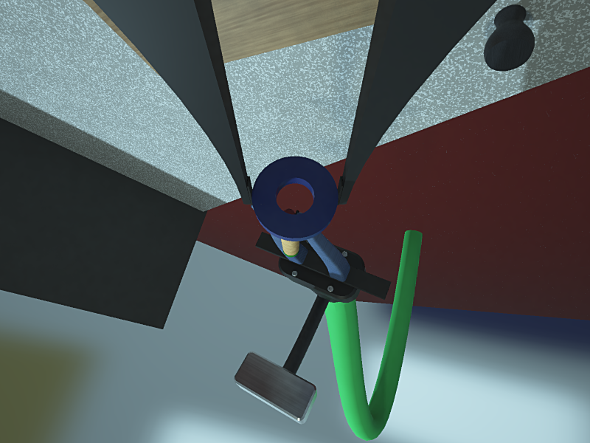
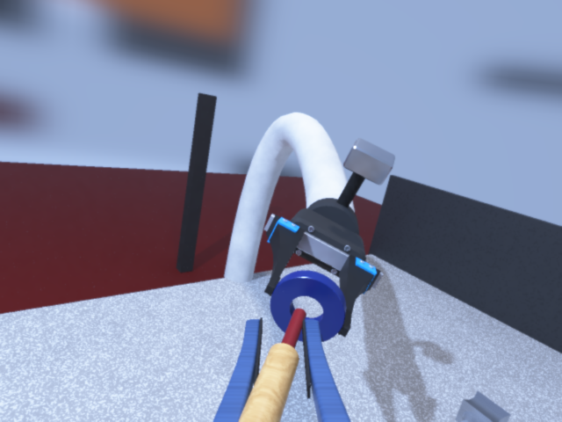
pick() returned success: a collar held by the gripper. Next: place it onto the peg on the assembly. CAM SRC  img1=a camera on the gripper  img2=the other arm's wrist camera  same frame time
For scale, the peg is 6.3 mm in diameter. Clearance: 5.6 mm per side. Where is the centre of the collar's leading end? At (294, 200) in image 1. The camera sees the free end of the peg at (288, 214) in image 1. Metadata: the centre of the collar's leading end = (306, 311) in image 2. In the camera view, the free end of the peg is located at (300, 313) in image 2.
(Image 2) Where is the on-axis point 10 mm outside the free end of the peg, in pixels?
(304, 301)
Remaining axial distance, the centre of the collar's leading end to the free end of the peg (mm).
9.4 mm
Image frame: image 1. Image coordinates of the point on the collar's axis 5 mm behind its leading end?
(294, 197)
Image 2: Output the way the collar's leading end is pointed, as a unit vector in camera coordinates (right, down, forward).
[-0.26, 0.31, -0.91]
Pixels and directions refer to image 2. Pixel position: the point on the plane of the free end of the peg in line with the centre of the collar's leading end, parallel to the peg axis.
(302, 322)
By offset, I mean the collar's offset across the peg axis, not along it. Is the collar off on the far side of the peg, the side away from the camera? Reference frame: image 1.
Yes
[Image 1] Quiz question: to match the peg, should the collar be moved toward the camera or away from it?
Toward it
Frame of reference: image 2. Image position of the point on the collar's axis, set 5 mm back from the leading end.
(308, 305)
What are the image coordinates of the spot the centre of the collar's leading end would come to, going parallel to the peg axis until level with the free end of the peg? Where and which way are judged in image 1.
(294, 206)
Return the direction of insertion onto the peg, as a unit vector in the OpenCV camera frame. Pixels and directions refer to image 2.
[-0.26, 0.31, -0.91]
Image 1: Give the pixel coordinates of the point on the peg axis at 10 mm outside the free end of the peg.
(288, 208)
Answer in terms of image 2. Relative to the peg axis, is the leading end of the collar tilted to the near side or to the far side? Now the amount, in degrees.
0°
